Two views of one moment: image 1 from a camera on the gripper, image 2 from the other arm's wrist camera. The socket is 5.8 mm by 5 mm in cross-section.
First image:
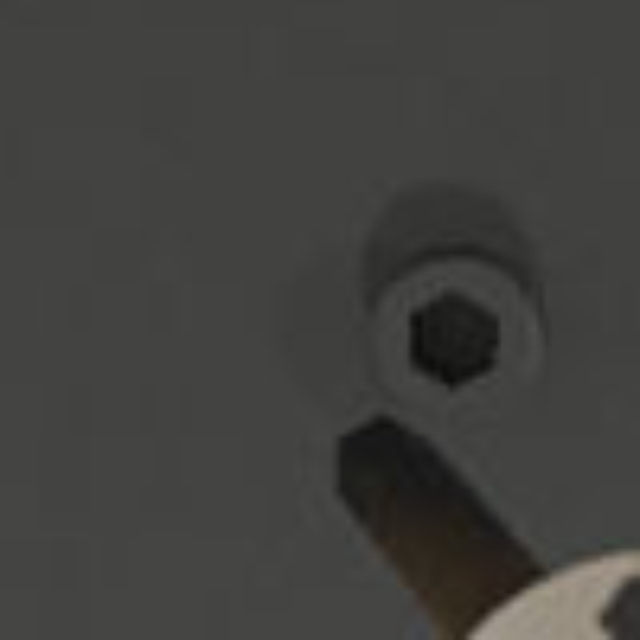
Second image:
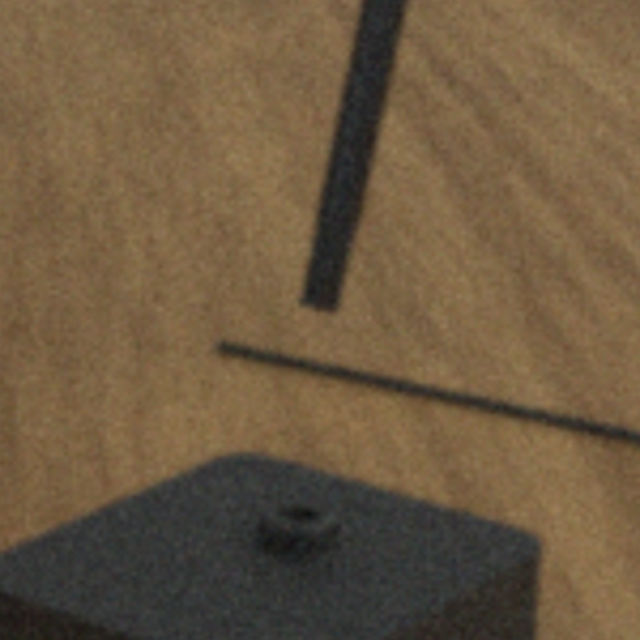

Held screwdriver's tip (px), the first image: (380, 463)
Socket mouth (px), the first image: (453, 340)
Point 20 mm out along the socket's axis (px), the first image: (417, 392)
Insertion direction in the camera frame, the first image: [-0.08, -0.12, 0.99]
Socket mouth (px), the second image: (298, 513)
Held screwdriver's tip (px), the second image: (318, 308)
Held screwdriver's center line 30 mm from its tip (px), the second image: (373, 56)
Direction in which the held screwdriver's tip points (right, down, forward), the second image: [-0.21, 0.97, 0.10]
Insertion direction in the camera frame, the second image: [-0.03, 0.95, 0.30]
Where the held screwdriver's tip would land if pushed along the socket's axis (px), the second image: (311, 521)
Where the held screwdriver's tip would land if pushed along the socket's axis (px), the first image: (431, 386)

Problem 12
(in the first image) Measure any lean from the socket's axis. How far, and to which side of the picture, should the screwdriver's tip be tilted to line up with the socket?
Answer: 15° to the right

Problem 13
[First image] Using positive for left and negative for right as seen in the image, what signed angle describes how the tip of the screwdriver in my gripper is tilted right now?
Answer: 15°

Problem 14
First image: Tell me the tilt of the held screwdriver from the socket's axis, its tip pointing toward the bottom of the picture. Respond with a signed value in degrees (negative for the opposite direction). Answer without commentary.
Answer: -2

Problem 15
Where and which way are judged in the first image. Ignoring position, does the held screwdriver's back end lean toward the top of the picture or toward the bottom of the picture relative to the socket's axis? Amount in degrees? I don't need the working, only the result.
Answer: Down, 2 degrees

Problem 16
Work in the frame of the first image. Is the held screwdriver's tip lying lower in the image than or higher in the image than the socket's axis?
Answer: Lower

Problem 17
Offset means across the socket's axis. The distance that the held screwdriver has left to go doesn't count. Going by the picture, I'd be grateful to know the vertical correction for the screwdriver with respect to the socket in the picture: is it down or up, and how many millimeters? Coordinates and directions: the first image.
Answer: Up, 3 mm
